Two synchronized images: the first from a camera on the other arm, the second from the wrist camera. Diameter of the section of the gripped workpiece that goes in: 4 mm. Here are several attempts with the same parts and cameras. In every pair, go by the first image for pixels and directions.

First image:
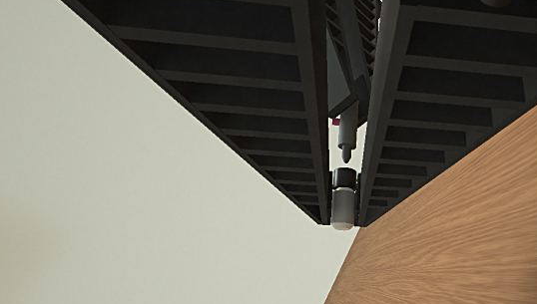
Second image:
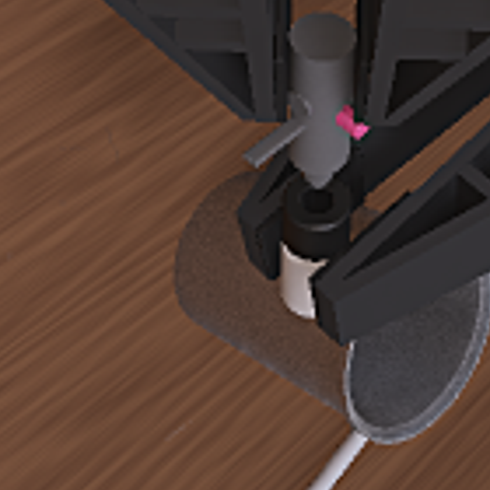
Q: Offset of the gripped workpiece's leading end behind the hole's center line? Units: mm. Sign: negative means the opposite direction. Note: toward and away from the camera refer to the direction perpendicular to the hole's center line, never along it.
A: 0.0
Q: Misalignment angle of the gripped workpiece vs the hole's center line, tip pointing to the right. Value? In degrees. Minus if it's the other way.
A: 0.0
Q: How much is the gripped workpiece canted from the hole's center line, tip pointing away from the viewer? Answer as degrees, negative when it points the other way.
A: 0.0

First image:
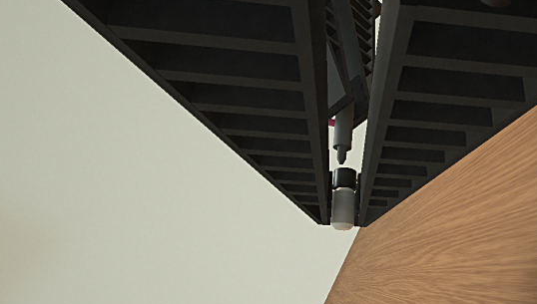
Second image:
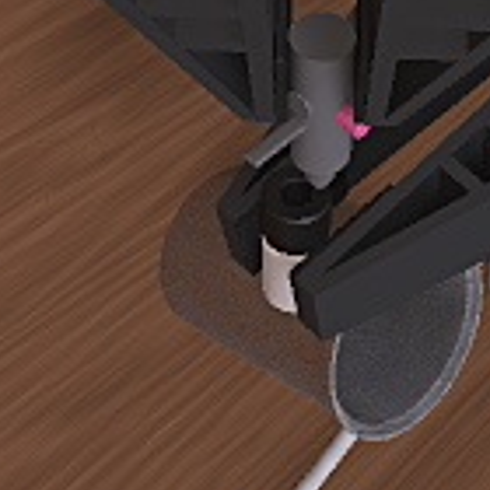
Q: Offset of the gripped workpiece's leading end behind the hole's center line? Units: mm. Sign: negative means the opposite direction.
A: -2.2
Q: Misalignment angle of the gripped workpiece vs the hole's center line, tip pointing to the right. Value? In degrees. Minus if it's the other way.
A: -0.4
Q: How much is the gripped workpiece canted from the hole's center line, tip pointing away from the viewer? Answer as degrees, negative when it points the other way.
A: -0.4

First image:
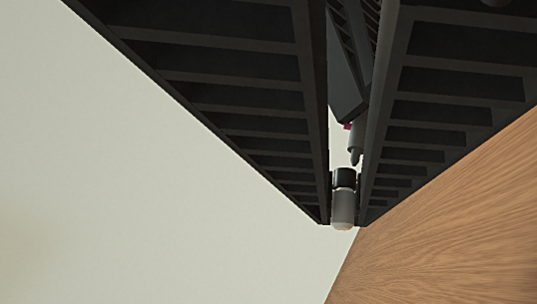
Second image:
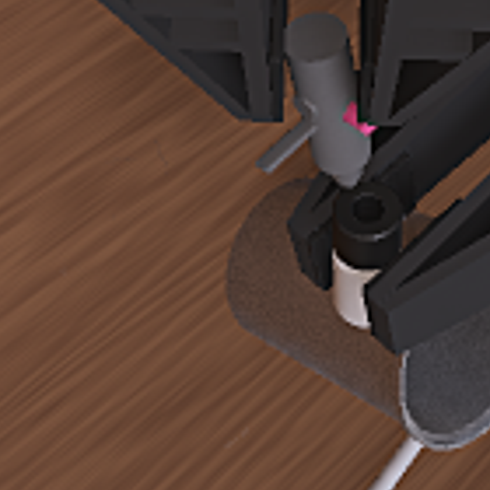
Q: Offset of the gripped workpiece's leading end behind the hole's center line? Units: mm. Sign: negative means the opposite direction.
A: 0.2
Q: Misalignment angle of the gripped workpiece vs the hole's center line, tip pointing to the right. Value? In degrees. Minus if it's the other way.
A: -5.2
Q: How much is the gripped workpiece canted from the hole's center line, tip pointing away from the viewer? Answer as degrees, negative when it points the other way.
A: -5.6

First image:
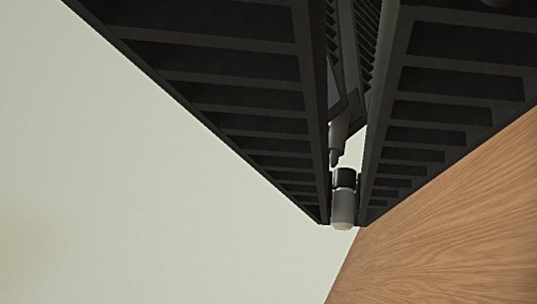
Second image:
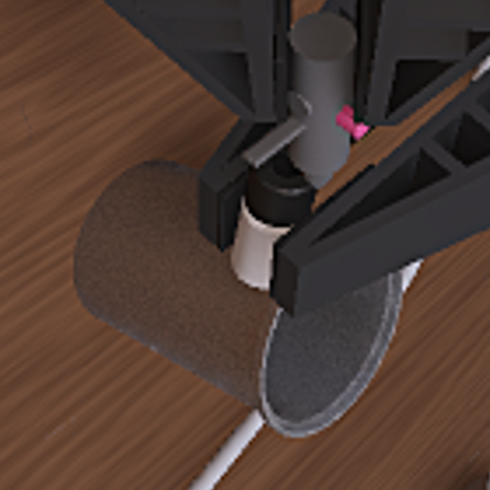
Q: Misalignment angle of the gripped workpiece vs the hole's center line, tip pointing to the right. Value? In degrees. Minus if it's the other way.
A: -4.6
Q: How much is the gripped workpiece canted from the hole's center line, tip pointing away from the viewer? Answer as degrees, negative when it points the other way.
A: -7.2

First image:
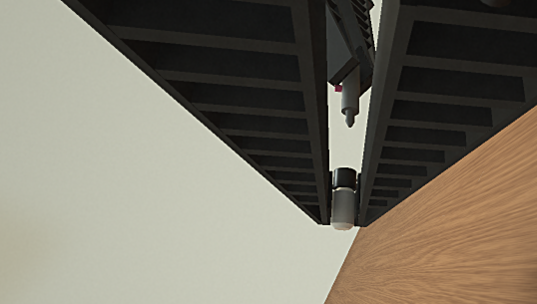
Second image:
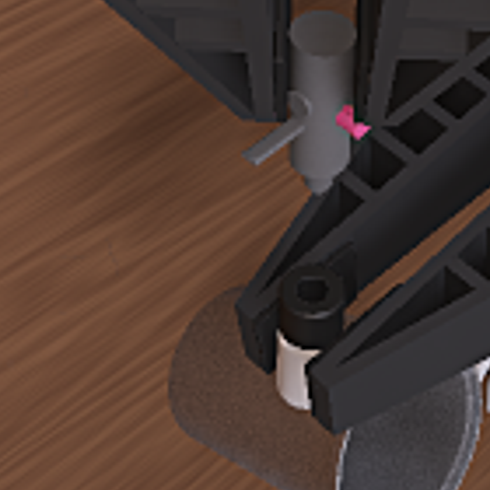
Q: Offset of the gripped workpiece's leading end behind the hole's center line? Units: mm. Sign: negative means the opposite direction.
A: -0.9
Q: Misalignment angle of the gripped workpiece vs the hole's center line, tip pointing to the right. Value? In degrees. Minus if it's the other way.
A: 2.0
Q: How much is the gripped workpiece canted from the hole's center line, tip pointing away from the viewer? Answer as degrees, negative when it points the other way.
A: -2.7
